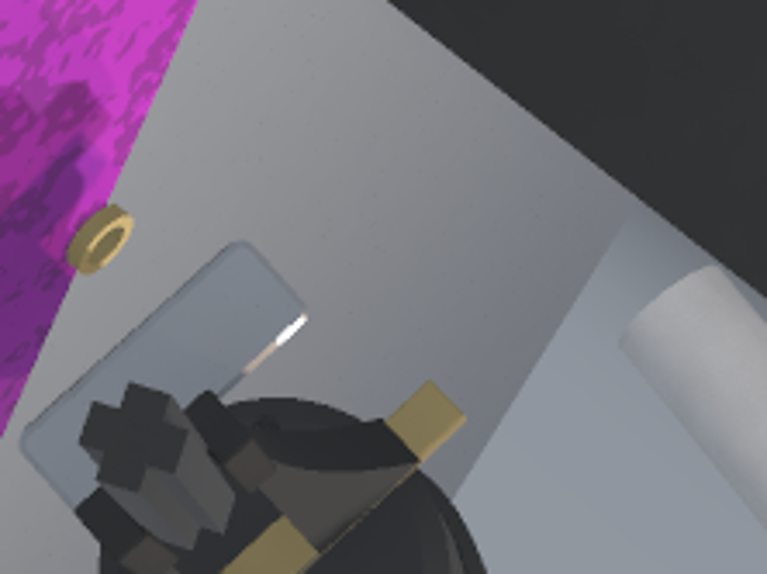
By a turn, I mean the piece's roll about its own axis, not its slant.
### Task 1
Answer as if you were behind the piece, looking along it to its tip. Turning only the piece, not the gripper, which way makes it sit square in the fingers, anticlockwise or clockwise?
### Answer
Anticlockwise
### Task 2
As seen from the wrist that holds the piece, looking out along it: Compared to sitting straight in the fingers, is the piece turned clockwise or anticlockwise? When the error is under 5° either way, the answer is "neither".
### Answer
Clockwise
